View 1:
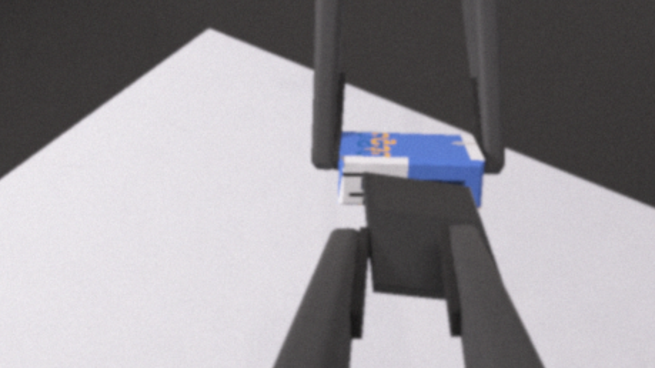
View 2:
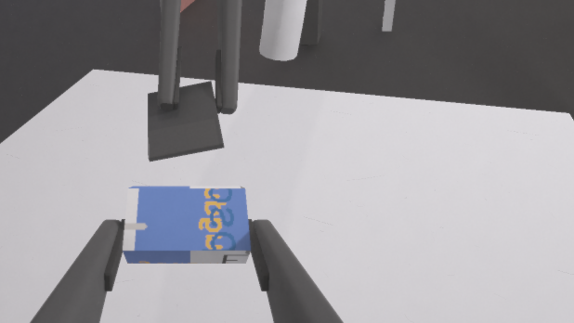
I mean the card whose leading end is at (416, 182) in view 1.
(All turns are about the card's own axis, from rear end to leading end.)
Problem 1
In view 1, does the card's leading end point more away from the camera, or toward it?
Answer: away
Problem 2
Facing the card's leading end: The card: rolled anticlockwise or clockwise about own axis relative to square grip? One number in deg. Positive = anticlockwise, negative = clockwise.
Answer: 16
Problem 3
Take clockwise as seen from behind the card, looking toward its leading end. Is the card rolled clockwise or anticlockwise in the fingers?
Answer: clockwise
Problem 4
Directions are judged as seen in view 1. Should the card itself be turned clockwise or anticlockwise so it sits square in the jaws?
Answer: anticlockwise
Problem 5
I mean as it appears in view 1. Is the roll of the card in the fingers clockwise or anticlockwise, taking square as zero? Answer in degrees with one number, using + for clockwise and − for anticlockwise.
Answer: 16
